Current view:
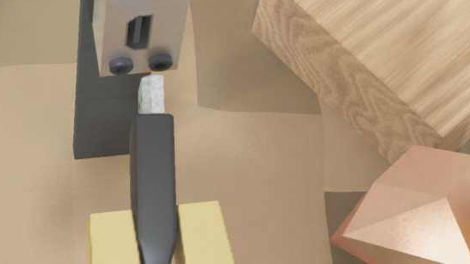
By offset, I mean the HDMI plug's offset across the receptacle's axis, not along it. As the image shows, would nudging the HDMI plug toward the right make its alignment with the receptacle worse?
Yes
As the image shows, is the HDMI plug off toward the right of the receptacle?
Yes
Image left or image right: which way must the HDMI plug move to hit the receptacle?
Image left
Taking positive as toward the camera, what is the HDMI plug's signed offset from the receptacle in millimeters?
-0.8 mm
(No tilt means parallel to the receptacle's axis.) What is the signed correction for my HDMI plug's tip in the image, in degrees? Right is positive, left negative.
-7.6°
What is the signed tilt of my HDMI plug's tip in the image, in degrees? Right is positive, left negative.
7.6°
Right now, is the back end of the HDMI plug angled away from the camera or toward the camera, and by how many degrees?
Away from the camera, 10.5 degrees
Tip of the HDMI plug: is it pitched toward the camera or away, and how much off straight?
Toward, 10.5°
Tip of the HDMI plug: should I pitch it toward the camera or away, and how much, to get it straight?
Away, 10.5°
